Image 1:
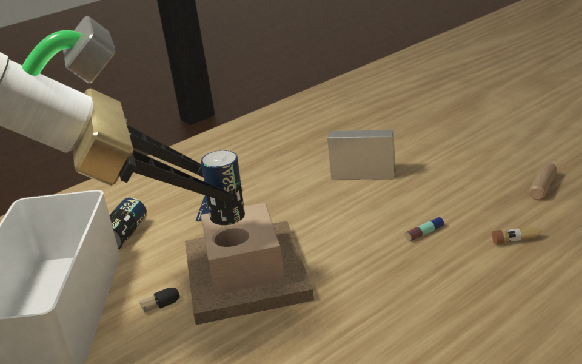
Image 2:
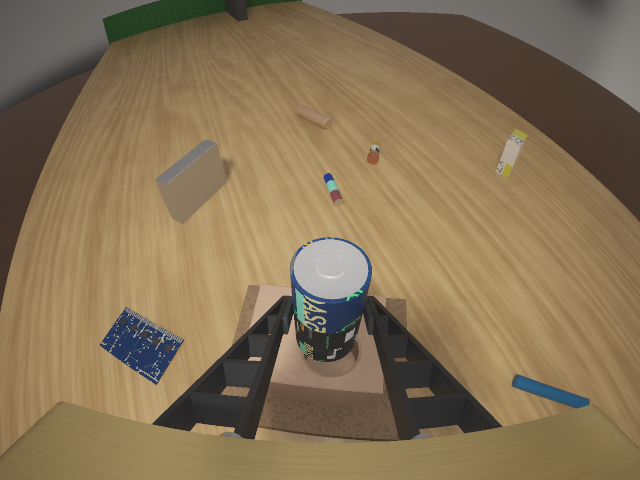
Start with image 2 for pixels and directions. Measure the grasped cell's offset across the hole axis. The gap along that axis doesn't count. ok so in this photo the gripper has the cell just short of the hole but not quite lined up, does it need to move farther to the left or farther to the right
farther to the right
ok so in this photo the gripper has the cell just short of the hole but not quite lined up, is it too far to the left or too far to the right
too far to the left
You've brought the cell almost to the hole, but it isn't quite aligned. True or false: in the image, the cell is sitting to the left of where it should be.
True
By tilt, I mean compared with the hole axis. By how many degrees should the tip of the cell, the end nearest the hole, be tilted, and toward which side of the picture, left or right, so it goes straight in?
2° to the right
